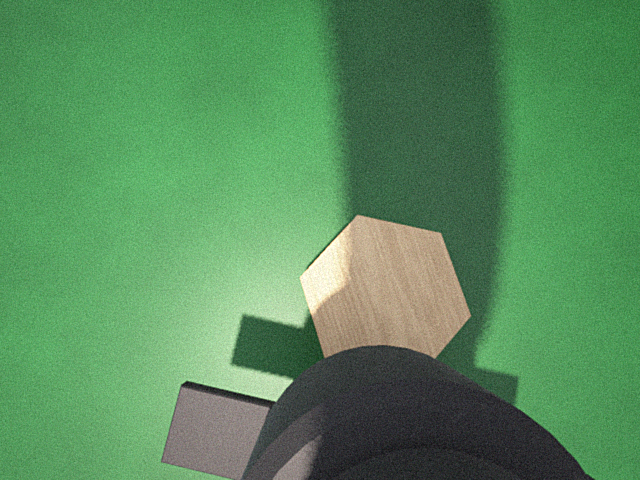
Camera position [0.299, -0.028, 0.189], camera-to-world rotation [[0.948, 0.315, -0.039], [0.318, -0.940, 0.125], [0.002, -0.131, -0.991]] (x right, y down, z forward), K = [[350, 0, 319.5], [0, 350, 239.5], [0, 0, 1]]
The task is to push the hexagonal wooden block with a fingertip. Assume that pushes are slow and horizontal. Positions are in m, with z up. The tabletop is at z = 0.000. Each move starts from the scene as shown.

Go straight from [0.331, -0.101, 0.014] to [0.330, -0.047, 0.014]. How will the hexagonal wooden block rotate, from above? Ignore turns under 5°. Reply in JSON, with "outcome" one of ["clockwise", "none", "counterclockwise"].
{"outcome": "none"}

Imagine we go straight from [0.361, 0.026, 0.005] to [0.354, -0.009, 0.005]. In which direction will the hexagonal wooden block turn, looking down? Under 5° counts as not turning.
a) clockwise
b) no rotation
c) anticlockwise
a

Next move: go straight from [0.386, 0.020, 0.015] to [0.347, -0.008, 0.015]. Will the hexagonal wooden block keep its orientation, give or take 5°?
Yes.

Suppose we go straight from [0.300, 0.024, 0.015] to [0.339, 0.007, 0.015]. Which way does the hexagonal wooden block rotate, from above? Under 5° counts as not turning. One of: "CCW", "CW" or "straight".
CW
